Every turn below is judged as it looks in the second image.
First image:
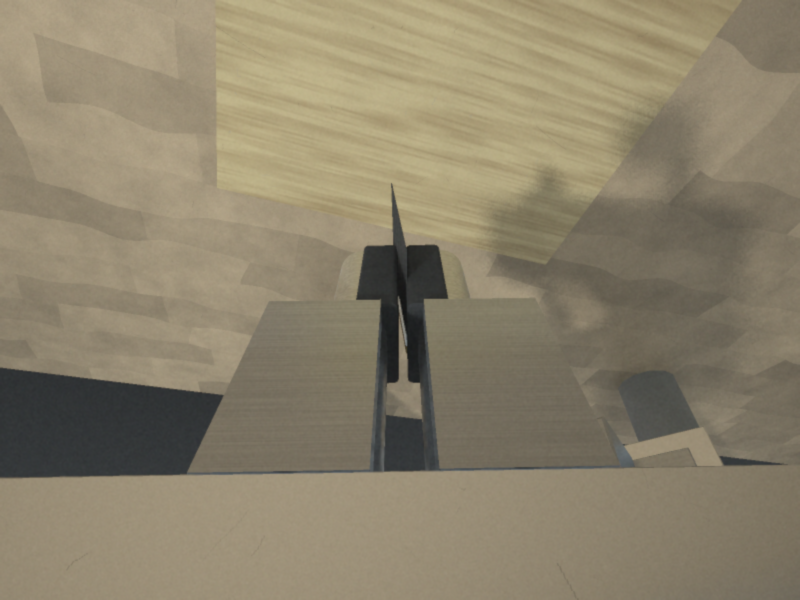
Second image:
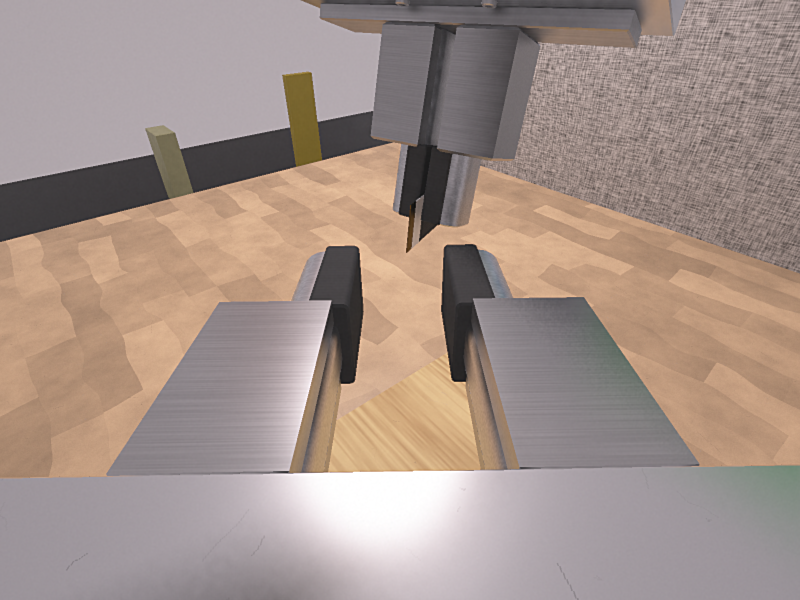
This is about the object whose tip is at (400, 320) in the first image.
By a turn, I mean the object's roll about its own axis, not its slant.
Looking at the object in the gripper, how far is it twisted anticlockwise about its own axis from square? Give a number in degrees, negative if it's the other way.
-8
